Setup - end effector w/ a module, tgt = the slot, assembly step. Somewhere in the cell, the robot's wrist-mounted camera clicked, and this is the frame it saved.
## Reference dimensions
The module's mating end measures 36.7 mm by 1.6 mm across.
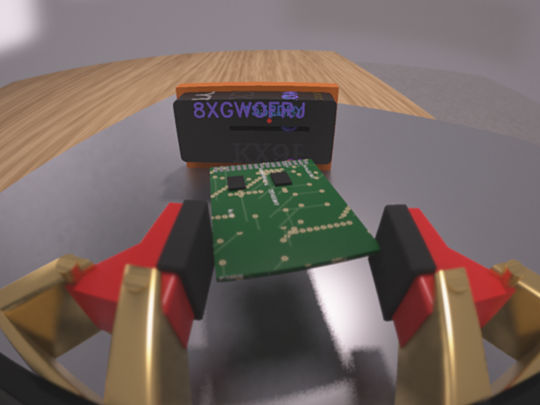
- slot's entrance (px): [269, 128]
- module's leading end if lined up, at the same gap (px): [264, 167]
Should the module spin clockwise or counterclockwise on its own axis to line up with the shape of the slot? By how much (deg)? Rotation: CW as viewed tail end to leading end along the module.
counterclockwise, 1°
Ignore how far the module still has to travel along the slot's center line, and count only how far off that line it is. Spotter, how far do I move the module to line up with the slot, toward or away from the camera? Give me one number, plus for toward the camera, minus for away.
-0.8 mm
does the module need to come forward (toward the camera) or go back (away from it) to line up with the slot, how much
back, 0.8 mm
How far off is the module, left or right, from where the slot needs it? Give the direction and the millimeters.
1.3 mm left
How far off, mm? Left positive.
1.3 mm
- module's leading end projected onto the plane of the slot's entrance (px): [266, 126]
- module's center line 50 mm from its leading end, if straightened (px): [246, 283]
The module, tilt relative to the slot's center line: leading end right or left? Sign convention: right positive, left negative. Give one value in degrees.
-13
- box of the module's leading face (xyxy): [209, 158, 310, 171]
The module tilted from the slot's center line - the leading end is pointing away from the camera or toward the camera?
away
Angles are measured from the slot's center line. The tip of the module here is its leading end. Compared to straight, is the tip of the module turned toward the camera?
No
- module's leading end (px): [261, 165]
